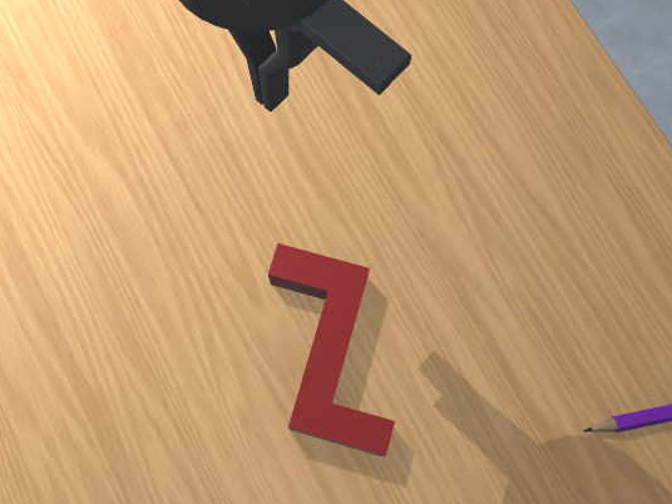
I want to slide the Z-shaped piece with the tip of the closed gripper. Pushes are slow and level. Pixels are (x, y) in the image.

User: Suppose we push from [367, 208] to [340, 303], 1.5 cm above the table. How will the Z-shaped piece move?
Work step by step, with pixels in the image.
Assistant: In the image, it goes mostly down.
The center of mass is at [329, 349].
The push's line passes through the center of mass.
Pushing down, through the center of mass, slides it with almost no turn.
Answer: It slides along with almost no turn.
